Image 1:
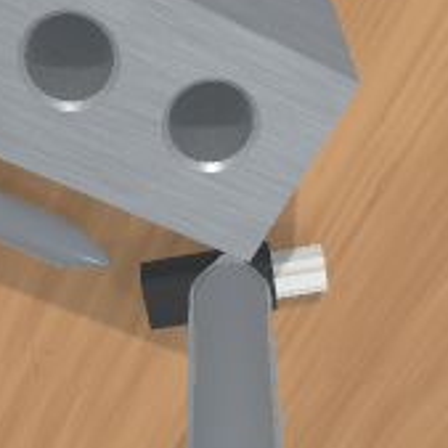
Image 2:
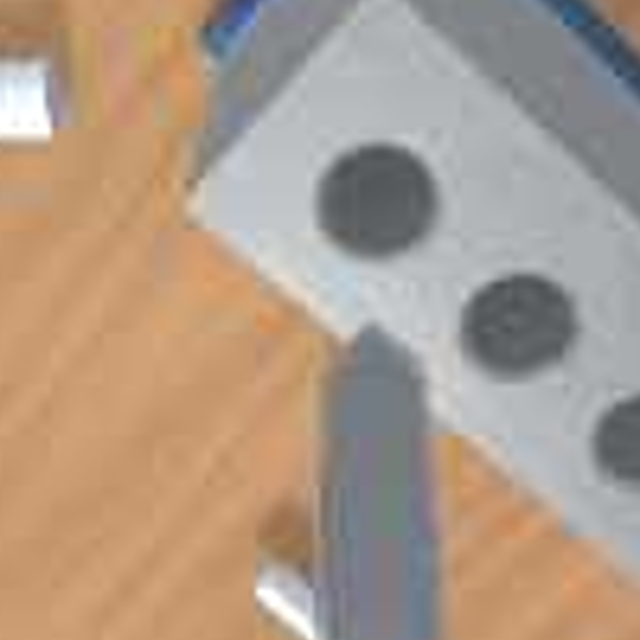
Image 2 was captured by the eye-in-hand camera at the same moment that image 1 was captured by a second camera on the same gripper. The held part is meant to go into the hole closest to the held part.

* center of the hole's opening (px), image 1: (211, 126)
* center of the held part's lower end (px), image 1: (228, 261)
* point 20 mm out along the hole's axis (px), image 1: (216, 176)
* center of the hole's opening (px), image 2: (377, 205)
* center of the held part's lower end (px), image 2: (371, 335)
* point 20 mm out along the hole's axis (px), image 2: (375, 266)
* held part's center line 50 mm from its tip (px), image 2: (379, 596)
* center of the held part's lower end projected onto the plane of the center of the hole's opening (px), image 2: (377, 189)
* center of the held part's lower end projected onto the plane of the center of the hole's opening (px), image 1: (214, 137)
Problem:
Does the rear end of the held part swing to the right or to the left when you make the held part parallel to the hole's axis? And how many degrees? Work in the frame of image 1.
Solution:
right, 2°
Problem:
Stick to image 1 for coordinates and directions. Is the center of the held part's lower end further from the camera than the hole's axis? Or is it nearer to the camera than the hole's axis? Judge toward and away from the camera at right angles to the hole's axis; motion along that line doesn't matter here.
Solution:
further
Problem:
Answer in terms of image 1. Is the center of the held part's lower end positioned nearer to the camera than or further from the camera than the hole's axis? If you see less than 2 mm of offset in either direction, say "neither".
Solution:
further
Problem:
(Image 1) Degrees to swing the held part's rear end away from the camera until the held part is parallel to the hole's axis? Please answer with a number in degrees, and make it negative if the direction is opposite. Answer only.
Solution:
2
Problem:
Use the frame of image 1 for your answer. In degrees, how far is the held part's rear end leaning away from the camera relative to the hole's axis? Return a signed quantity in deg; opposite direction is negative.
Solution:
-2
